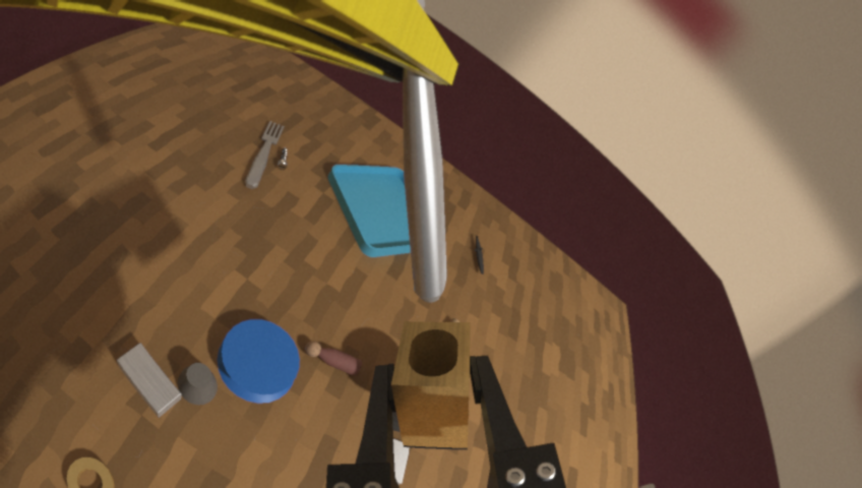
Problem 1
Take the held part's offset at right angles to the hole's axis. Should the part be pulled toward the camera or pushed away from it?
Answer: pulled
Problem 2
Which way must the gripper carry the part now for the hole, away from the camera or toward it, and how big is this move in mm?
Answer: Toward the camera, 2.2 mm.
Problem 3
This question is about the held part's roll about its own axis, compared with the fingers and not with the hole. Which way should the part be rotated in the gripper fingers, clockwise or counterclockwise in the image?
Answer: Clockwise
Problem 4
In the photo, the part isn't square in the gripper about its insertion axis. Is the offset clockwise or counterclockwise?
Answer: Counterclockwise
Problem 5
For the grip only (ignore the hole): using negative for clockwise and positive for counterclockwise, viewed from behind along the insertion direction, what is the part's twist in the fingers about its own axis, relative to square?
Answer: 30°
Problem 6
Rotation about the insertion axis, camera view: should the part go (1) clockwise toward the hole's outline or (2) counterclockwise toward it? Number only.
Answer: 2
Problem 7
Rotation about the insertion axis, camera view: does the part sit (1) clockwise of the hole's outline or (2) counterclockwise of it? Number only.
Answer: 1
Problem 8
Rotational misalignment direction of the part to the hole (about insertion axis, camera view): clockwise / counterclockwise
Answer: clockwise
